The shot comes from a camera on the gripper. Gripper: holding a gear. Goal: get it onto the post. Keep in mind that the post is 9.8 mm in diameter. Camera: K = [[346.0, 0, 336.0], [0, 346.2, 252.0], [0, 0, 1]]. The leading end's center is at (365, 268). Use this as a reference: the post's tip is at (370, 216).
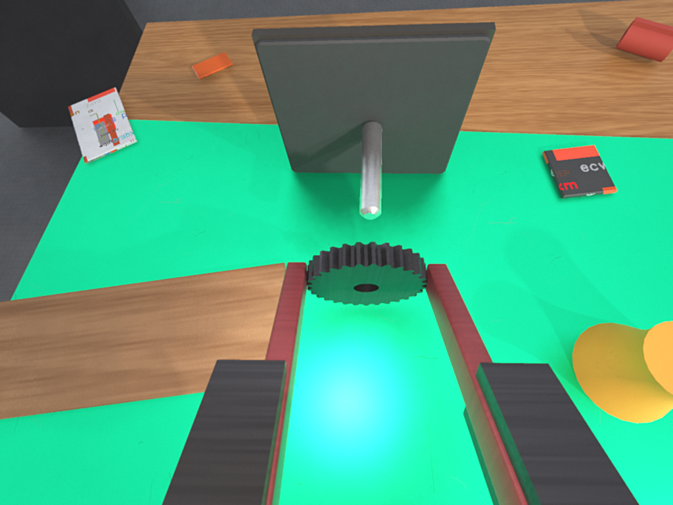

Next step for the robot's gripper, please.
Swing the gear's rear end 3° left, pivoting on its leading end. Move the gear 1 mm right and 2 mm towards the camera. Then slide it straight on.
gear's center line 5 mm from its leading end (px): (366, 279)
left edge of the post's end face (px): (363, 216)
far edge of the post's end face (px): (370, 219)
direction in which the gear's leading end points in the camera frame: [0.01, -0.90, 0.43]
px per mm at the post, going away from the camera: 1.1
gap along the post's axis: 24 mm
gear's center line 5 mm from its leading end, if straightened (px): (365, 279)
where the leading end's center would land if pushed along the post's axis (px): (367, 218)
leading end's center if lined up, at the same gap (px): (368, 267)
